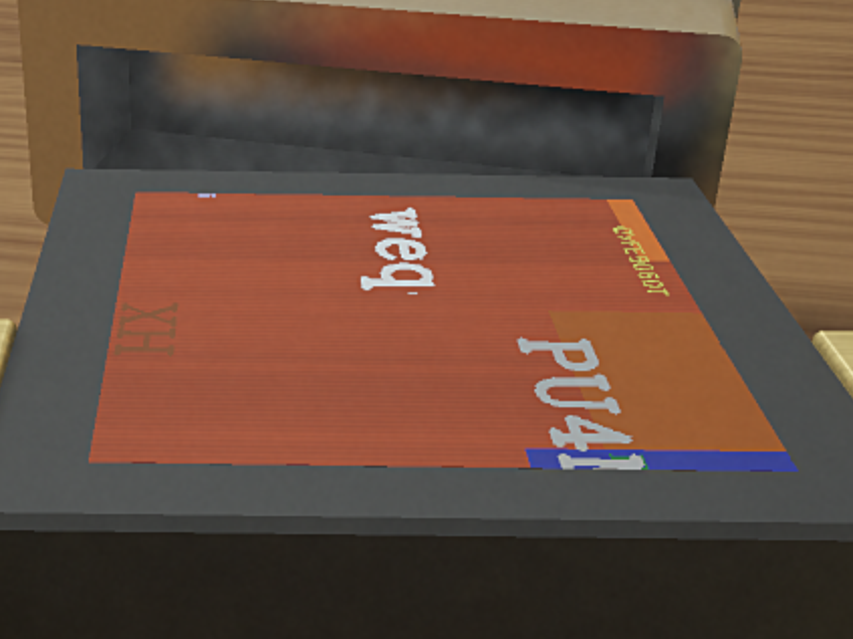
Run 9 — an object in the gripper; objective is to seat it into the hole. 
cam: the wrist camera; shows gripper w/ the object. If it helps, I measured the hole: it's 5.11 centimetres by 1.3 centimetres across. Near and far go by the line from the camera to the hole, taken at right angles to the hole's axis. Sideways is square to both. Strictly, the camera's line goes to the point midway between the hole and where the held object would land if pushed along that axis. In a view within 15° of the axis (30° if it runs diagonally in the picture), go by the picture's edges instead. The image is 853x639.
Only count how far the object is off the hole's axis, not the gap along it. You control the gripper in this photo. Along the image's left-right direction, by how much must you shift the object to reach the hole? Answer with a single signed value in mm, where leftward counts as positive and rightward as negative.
+5.2 mm
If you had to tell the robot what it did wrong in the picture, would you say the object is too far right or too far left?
I'd say it's too far right.
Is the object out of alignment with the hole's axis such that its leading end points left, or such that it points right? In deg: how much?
left, 14°
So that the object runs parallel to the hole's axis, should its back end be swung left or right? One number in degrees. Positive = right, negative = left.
-14
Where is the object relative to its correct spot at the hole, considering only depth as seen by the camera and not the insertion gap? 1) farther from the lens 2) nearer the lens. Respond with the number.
1
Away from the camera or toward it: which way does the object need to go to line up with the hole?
toward
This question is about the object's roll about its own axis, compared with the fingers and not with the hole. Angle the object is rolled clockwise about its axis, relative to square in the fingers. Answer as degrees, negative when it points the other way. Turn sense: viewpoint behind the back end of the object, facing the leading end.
0
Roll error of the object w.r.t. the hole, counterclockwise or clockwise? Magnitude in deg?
clockwise, 1°
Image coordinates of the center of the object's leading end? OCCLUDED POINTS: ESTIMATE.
(374, 236)
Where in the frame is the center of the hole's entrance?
(352, 140)
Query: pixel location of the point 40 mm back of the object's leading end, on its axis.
(435, 551)
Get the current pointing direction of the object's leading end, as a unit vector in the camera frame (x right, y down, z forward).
[0.00, -0.48, 0.88]
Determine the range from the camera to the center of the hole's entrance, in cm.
11.8 cm
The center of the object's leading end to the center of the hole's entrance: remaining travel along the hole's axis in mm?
10.5 mm
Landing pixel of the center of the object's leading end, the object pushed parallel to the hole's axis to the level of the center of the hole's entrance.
(394, 187)
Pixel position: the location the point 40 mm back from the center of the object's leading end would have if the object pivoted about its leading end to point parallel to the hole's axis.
(249, 528)
